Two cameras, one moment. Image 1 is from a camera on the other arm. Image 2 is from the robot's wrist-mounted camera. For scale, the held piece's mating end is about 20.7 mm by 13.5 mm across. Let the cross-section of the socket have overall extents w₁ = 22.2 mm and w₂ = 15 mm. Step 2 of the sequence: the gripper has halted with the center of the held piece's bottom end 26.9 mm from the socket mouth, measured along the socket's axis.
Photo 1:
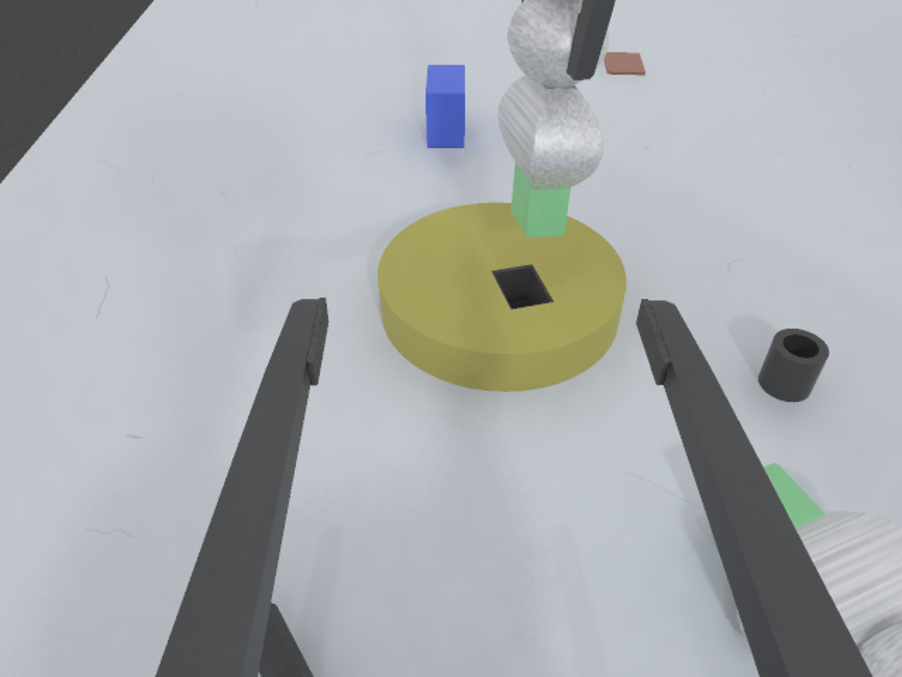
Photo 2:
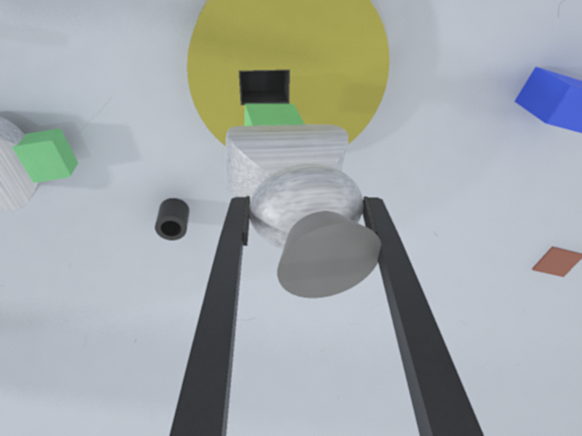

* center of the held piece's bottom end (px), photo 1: [536, 224]
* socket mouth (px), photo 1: [521, 286]
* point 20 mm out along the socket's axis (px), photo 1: [525, 241]
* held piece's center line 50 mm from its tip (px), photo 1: [553, 77]
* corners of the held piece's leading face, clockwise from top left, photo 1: [511, 213], [546, 212], [562, 235], [526, 237]
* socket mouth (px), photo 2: [264, 87]
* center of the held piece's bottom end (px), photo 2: [268, 117]
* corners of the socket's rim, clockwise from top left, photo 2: [240, 72], [288, 71], [287, 102], [242, 103]
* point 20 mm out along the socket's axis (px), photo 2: [267, 103]
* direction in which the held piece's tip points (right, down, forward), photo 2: [-0.24, -0.65, 0.73]
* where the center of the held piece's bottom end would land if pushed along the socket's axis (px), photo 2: [264, 95]
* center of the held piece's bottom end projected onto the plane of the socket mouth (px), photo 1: [531, 284]
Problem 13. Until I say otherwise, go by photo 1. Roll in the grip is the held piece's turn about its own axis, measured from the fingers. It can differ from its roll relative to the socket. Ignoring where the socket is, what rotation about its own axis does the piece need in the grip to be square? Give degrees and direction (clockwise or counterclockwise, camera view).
5° counterclockwise
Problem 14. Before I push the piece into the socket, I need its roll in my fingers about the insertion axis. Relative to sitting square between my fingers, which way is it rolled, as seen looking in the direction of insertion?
Clockwise
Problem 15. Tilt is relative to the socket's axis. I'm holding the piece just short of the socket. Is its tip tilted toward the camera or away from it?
Toward the camera.
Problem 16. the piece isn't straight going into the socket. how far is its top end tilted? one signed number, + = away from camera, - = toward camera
+9°
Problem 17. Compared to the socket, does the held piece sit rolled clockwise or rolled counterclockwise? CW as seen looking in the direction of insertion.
clockwise
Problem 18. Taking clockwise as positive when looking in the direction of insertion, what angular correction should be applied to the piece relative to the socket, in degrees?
-5°
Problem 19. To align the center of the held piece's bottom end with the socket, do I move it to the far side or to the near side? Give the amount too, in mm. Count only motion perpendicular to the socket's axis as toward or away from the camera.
near side, 1.1 mm
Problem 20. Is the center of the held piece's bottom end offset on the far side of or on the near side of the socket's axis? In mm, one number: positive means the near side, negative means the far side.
-1.1
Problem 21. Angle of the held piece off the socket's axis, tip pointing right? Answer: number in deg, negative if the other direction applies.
-1
